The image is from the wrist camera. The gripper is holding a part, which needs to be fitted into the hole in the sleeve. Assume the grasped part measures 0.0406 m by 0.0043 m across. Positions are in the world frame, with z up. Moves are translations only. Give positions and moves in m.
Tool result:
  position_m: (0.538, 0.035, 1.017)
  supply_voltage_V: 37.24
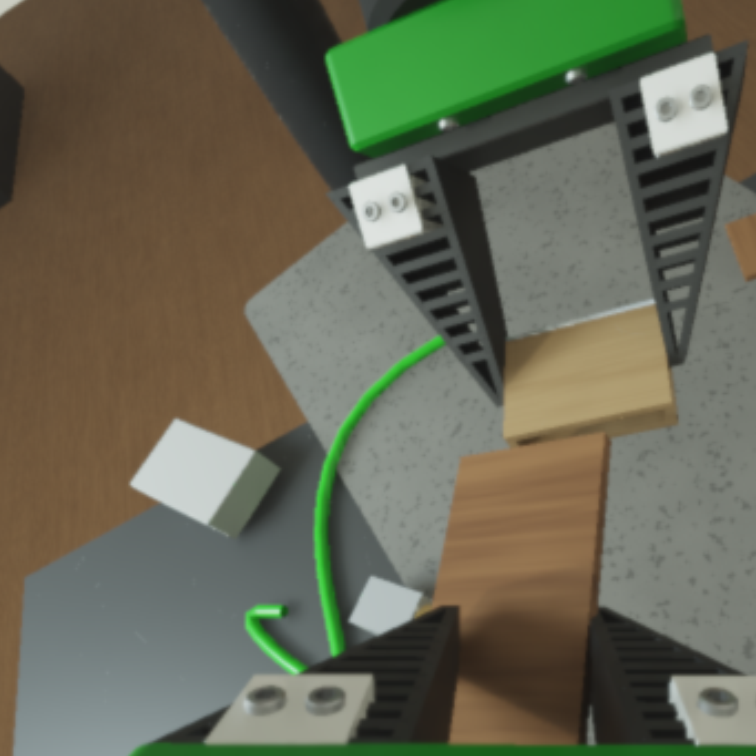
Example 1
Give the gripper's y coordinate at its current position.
0.035 m
